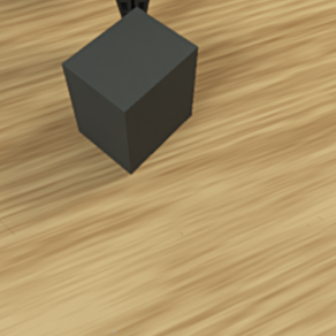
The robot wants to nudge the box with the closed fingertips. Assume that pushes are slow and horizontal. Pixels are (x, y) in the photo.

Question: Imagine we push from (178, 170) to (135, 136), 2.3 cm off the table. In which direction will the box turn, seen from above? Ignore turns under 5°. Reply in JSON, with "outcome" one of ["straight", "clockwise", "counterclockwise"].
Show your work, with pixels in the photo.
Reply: In the photo, it goes mostly left.
The center of mass is at (133, 92). Projected to the push's height, it's at (135, 107).
The push's line passes below the center of mass.
Pushing left, below the center of mass, turns it clockwise.
Answer: {"outcome": "clockwise"}
